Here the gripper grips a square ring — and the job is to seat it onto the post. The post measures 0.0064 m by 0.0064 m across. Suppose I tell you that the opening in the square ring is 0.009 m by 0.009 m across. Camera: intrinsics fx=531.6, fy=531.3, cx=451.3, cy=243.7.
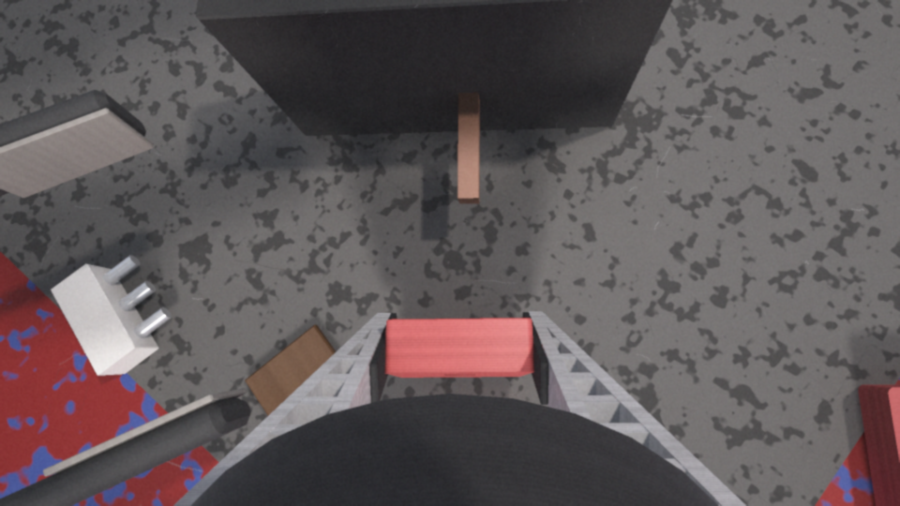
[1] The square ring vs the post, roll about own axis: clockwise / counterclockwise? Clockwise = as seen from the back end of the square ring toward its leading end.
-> Clockwise
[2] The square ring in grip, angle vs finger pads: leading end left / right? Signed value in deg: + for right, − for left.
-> -0.1
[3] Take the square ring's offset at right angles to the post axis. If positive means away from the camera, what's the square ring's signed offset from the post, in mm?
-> +4 mm
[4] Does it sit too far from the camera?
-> Yes.
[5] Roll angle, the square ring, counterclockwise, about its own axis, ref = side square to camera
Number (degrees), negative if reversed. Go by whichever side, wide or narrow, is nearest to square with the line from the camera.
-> 0.5
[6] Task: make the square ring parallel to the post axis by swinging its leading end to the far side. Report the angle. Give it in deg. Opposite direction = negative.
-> -4.4
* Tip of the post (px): (468, 200)
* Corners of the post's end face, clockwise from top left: (457, 198), (478, 197), (479, 203), (459, 203)
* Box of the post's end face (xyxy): [457, 197, 479, 203]
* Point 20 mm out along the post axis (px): (468, 264)
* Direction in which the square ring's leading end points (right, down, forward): [-0.01, -0.96, 0.27]
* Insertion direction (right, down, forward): [0.01, -0.98, 0.20]
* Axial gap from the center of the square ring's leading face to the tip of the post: 39 mm
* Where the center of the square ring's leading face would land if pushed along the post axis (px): (460, 203)
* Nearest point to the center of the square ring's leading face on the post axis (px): (468, 326)
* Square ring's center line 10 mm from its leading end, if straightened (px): (459, 361)
